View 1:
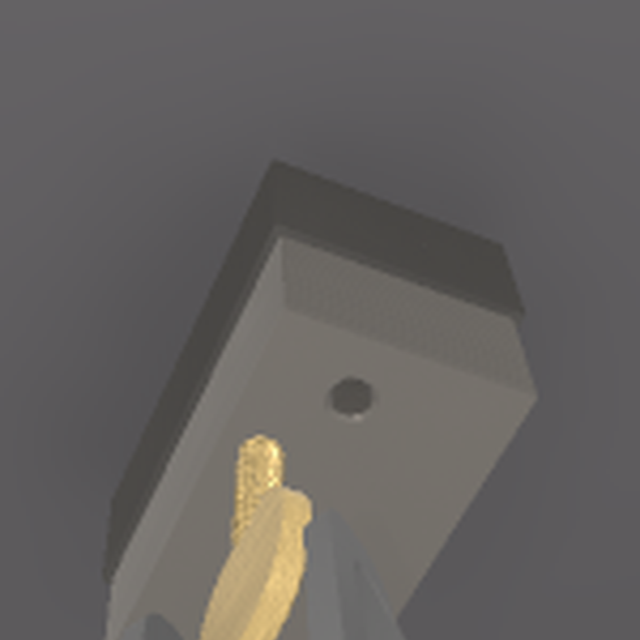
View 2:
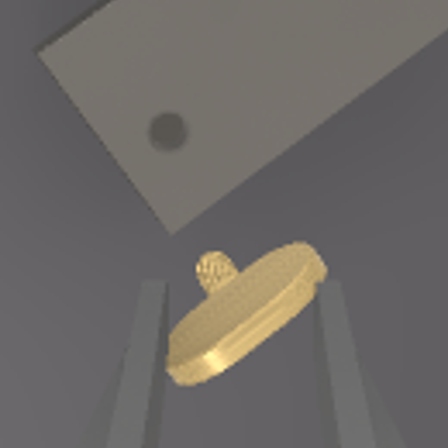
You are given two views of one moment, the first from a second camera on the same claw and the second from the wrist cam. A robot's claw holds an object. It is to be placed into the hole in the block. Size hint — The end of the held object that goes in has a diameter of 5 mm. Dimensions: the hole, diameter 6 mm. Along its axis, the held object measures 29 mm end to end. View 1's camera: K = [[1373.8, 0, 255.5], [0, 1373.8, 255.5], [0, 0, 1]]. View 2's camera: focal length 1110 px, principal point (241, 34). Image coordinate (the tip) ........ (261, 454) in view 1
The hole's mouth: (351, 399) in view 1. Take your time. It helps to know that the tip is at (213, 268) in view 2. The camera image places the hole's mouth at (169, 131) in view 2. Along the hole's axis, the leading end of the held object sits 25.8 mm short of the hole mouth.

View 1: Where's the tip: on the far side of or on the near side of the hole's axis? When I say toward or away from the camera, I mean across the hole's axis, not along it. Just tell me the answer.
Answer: Near side
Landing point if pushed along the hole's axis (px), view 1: (258, 324)

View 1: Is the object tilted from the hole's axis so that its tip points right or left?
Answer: Right

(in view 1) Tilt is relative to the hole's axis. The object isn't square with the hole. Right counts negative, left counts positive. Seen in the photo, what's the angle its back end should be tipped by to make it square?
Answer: -3°
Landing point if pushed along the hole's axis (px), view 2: (195, 232)
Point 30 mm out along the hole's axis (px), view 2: (186, 155)
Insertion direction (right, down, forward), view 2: [-0.14, -0.02, 0.99]
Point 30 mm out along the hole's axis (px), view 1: (370, 560)
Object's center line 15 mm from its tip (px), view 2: (233, 297)
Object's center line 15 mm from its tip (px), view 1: (255, 550)
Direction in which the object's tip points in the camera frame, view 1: [0.04, -0.51, 0.86]

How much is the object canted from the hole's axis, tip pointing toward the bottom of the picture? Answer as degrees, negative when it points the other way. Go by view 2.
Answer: -1
